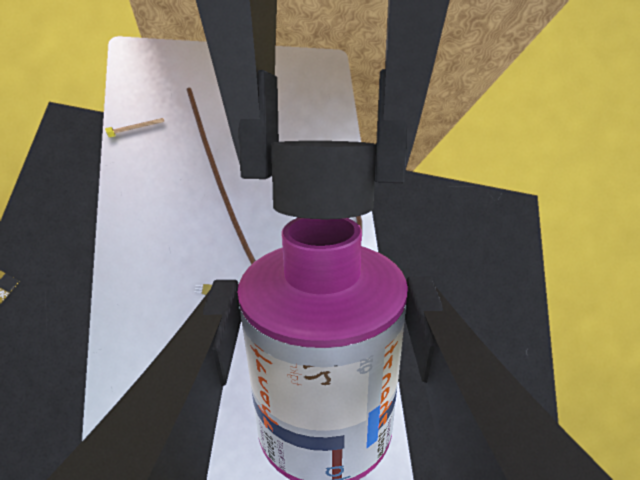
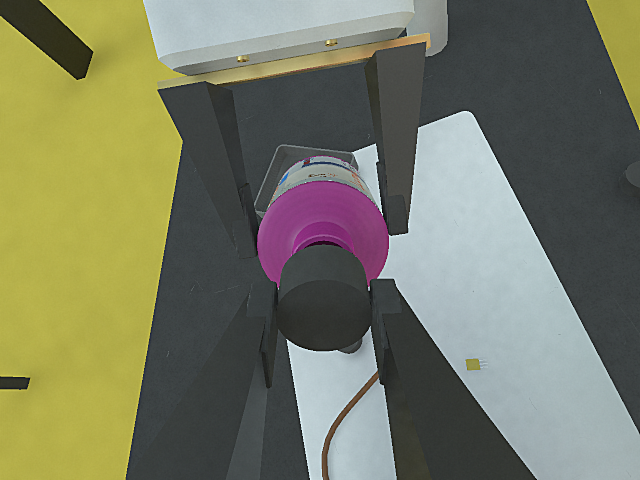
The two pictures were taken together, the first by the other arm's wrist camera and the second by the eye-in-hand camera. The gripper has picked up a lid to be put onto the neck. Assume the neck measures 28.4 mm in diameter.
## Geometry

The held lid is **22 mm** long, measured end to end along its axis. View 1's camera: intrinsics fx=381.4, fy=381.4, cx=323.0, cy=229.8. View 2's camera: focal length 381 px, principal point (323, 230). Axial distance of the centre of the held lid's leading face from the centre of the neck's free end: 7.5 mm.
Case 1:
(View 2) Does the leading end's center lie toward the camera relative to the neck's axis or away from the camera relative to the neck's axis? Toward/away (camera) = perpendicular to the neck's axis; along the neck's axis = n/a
away

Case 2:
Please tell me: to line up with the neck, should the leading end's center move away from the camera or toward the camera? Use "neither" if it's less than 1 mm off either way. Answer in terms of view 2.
toward
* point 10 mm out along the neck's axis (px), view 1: (321, 203)
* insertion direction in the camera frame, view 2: [-0.01, -0.34, 0.94]
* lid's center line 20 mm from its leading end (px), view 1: (323, 148)
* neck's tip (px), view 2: (323, 266)
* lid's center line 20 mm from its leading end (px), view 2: (324, 314)
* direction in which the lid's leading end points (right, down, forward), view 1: [-0.01, 0.96, 0.28]
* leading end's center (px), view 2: (323, 280)
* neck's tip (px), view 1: (321, 229)
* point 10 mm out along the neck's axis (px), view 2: (323, 276)
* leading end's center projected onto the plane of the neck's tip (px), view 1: (323, 226)

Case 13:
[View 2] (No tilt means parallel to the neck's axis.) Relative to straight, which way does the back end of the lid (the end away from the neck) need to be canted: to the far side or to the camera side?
Camera side

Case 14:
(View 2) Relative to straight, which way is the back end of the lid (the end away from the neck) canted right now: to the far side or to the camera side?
Far side
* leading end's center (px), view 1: (323, 207)
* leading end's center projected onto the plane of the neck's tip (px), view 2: (323, 271)

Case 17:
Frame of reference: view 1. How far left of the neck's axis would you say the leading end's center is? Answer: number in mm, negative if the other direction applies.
-1

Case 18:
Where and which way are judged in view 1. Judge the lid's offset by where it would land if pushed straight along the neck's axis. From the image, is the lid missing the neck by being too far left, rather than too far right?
No

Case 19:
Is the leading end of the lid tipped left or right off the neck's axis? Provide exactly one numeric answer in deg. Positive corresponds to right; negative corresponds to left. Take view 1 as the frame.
-1

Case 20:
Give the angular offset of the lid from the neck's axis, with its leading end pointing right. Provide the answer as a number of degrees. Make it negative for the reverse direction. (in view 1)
-1
